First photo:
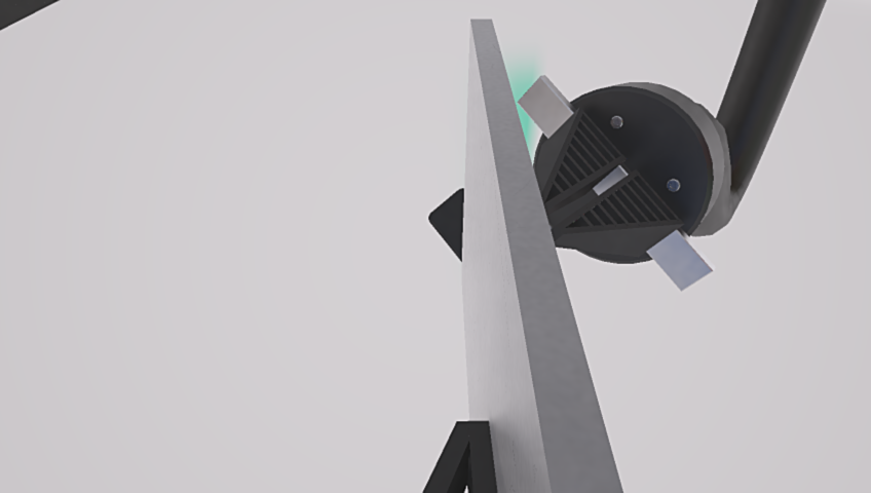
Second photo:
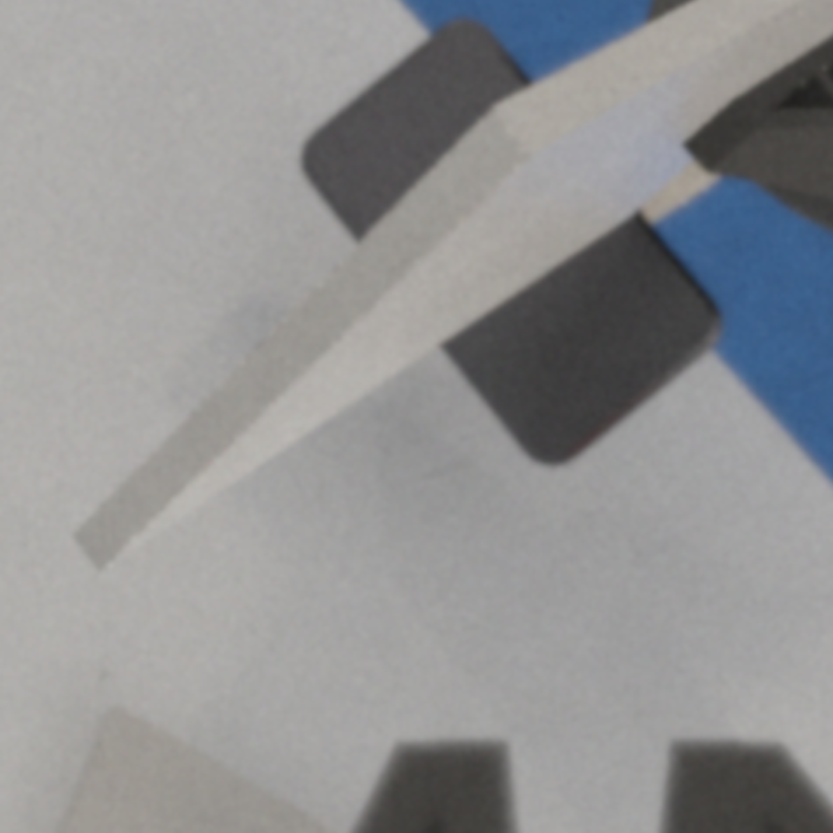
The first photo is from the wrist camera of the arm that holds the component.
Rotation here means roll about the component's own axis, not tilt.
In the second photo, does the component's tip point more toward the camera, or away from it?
Toward
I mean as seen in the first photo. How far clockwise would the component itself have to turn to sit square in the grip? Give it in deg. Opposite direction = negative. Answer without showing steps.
0
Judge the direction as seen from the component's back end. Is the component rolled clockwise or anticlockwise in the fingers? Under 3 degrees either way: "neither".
neither
